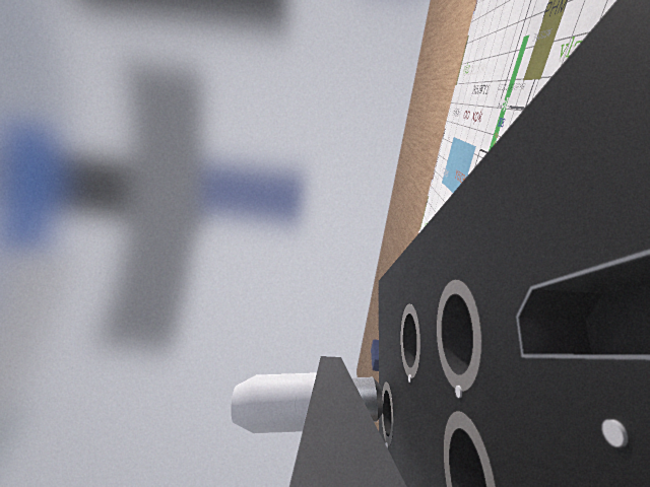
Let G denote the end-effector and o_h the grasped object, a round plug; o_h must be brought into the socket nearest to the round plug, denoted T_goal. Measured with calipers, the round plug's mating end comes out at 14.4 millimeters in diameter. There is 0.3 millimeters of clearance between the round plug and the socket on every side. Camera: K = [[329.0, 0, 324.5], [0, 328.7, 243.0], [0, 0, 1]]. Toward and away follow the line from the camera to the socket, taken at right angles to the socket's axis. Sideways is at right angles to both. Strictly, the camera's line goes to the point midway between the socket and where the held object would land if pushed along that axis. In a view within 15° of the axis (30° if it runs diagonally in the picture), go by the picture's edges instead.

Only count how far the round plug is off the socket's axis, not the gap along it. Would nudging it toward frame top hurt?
Yes

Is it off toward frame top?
Yes

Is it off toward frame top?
Yes

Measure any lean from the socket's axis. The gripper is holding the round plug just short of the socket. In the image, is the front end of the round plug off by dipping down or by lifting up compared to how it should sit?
up

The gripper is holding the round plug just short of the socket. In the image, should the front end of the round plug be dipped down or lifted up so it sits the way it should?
down

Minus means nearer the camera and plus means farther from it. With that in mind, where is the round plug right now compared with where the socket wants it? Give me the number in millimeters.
-2.8 mm

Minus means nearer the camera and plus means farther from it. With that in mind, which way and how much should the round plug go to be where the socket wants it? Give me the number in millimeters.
+2.8 mm

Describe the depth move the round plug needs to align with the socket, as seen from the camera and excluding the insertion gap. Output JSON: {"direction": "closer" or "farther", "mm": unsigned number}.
{"direction": "farther", "mm": 2.8}
